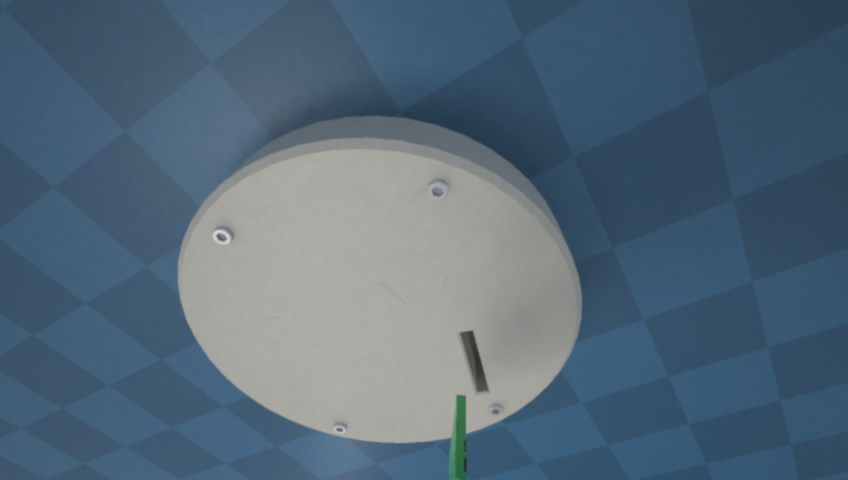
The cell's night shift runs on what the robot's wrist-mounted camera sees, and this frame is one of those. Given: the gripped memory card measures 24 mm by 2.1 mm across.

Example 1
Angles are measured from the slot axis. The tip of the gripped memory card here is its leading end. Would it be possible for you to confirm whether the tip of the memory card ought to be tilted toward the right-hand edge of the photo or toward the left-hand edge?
It ought to be tilted toward the left-hand edge.
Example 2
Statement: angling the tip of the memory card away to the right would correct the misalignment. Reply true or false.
false
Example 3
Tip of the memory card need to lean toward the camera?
Yes
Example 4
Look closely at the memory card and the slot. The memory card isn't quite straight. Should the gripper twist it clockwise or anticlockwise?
anticlockwise
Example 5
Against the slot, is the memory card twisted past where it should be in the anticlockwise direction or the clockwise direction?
clockwise
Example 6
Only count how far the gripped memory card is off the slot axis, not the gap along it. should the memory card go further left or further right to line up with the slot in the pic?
further right
